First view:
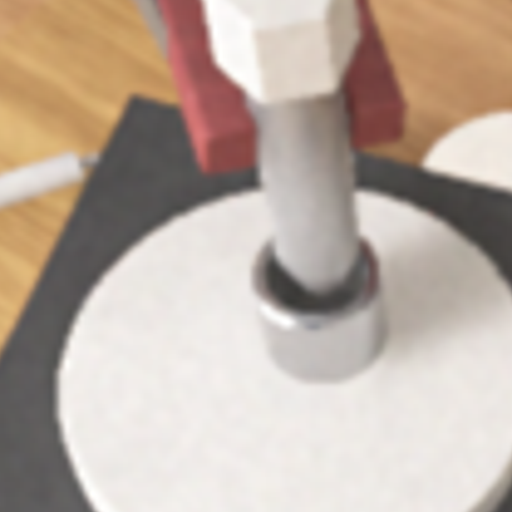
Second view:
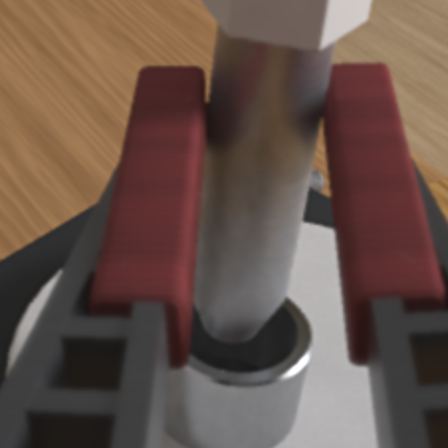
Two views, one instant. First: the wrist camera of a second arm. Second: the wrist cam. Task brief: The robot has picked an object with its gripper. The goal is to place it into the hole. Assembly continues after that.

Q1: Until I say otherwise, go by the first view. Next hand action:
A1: It's lined up and straight, so guide it straight in.

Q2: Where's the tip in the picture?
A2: (322, 273)

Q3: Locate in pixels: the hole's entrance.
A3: (316, 272)

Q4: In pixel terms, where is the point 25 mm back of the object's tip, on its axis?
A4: (306, 166)

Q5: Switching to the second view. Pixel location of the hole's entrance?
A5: (237, 328)

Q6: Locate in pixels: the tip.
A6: (230, 324)

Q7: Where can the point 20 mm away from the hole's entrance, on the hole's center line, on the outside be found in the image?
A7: (255, 214)

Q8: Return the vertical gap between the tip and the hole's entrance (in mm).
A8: 0

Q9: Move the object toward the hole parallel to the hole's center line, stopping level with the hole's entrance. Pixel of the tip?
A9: (230, 324)

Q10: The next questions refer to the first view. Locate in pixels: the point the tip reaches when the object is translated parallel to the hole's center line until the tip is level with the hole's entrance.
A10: (322, 274)
